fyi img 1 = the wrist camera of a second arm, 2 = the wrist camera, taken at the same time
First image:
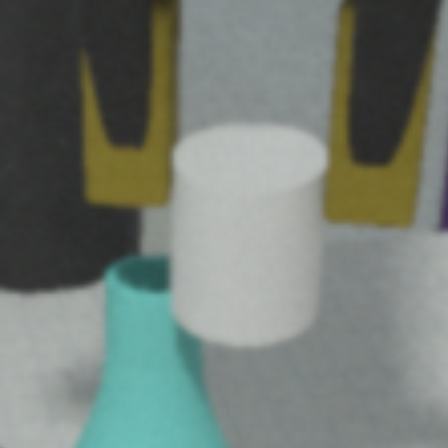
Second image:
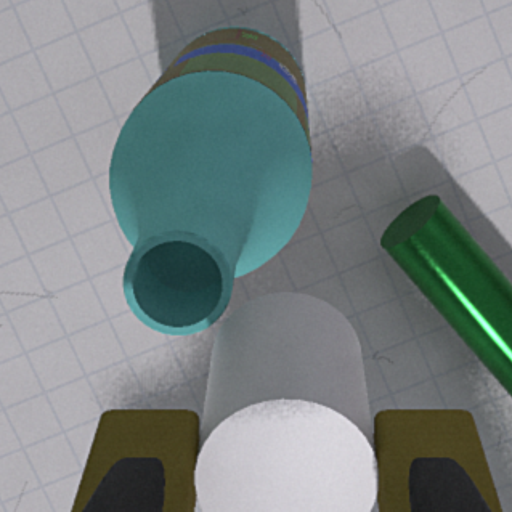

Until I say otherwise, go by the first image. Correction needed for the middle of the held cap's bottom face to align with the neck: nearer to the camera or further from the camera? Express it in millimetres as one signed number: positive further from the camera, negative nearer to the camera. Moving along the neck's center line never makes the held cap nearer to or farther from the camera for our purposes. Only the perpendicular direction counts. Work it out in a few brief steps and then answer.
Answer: The first image: leading end at (243, 307), neck at (155, 274)
The second image: leading end at (286, 359), neck at (177, 284)
Let g be the gap along the axis, d the offset away from the first image's camera, and s the offset to the right in the first image
s ≈ 11.8 mm
In the first image it looks -4.1 mm out along the axis: 0.9 g + 0.43 d - 0.01 s = -4.1
In the second image it looks 4.8 mm out along the axis: 0.4 g - 0.82 d - 0.42 s = 4.8
Solving: g = 1.0 mm, d = -11.4 mm
Final answer: 11.4

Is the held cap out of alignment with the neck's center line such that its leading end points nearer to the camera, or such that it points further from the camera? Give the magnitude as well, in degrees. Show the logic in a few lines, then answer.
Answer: If it were straight, the held cap would be seen about 63° from end-on
It's seen about 58° from end-on
Its rear end leans 63 - 58 = 5° nearer to the camera, so its leading end points further from the camera
Final answer: Further, 5 degrees

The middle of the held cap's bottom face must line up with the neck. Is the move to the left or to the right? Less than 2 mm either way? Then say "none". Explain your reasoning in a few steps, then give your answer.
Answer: Leading end at (243, 307), neck at (155, 274)
Gap along the axis ≈ 1.0 mm
Pushed straight on, it lands at (243, 314)
Its miss has a component of 89.1 px to the right
Scale that way ≈ 7.54 px/mm
Offset = 89.1 / 7.54 = 11.8 mm
Final answer: Left

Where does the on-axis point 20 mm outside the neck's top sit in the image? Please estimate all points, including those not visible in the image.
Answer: (158, 137)

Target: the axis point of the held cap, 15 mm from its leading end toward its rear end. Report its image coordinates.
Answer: (247, 205)

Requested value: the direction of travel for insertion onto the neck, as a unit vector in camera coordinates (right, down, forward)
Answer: [0.07, 0.87, 0.48]

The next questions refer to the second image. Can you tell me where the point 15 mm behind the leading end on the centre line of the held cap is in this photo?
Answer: (286, 437)

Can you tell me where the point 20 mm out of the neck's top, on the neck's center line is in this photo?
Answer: (153, 361)

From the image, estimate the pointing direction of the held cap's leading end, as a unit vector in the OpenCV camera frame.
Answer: [0.00, -0.23, 0.97]

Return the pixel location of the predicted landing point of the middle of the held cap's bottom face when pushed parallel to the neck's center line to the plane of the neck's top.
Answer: (286, 355)

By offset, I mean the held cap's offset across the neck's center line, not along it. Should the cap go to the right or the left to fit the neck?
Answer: It should go to the left.

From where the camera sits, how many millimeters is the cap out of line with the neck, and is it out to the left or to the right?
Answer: 14.7 mm, to the right
